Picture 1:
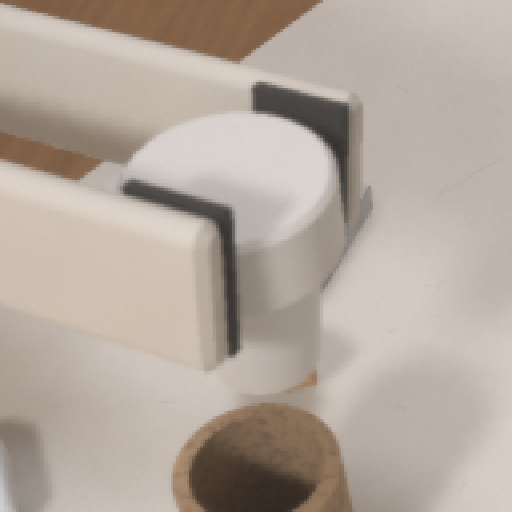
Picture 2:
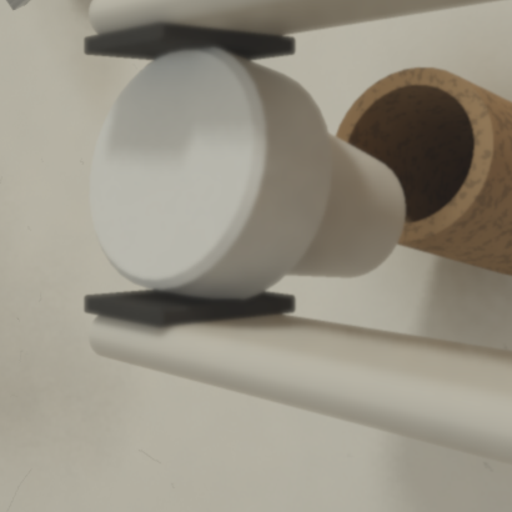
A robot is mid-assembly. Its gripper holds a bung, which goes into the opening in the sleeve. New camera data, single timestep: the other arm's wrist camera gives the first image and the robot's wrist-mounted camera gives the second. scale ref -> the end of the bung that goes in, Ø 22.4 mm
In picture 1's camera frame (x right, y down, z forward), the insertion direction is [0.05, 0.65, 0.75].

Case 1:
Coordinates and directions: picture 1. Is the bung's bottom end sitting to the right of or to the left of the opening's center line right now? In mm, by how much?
right, 6.6 mm

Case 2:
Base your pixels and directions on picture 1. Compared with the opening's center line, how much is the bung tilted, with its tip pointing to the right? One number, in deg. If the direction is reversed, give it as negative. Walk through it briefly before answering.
Tip at [266, 352]
30 mm back along its center line: [235, 216]
If it were straight, that would be at [230, 215]
The difference has a component of 4.3 px to the right
At about 6.92 px/mm, that's 4.3 / 6.92 = 0.6 mm
Its rear end leans asin(0.6 / 30) = 1° that way, so its tip points to the left
=> -1

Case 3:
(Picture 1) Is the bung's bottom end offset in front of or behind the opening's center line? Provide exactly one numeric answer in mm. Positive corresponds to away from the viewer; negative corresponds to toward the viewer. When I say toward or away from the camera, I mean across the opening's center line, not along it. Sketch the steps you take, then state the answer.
Picture 1: tip at [266, 352], opening at [256, 468]
Picture 2: tip at [350, 216], opening at [405, 153]
Let g be the gap along the axis, d the offset away from picture 1's camera, and s the offset to the right in picture 1
s ≈ 6.6 mm
In picture 1 it looks 17.9 mm out along the axis: 0.63 g + 0.78 d - 0.02 s = 17.9
In picture 2 it looks 3.5 mm out along the axis: 0.57 g - 0.7 d + 0.43 s = 3.5
Solving: g = 14.8 mm, d = 11.1 mm
=> 11.1

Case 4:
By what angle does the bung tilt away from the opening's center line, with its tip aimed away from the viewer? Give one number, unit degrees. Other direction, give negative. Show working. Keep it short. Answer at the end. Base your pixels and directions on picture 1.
If it were straight, the bung would be seen about 44° from end-on
It's seen about 43° from end-on
Its rear end leans 44 - 43 = 1° toward the viewer, so its tip points away from the viewer
=> 1
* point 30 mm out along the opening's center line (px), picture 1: [220, 348]
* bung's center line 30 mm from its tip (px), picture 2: [206, 175]
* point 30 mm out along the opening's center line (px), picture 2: [285, 108]
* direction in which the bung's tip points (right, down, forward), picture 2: [0.81, 0.20, 0.56]
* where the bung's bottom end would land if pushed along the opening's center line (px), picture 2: [407, 233]
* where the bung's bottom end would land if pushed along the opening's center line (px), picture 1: [280, 410]

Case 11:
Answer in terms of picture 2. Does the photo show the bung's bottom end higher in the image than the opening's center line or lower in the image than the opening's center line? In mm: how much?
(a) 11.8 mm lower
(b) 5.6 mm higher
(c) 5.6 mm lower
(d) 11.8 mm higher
a

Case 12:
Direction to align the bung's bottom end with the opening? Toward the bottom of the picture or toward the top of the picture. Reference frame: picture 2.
up
